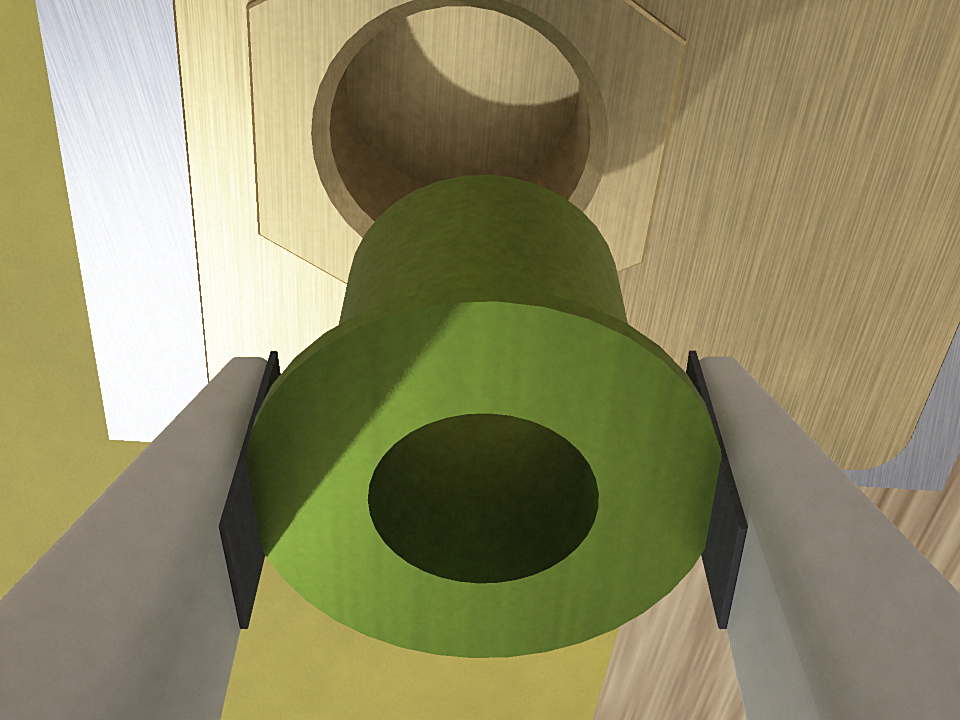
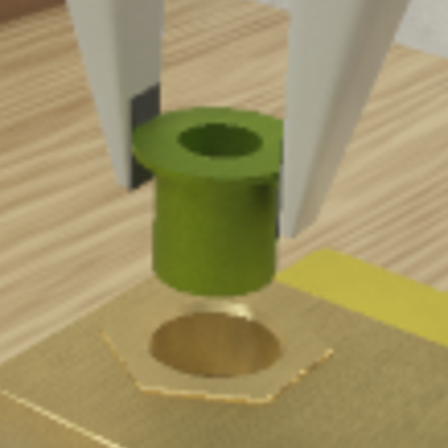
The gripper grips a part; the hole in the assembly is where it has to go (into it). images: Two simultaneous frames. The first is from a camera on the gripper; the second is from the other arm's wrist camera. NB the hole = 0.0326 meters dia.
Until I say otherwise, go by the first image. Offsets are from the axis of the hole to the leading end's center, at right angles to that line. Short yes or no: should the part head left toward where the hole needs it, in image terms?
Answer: Yes

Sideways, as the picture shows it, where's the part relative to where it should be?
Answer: Too far right

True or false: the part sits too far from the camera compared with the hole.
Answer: True
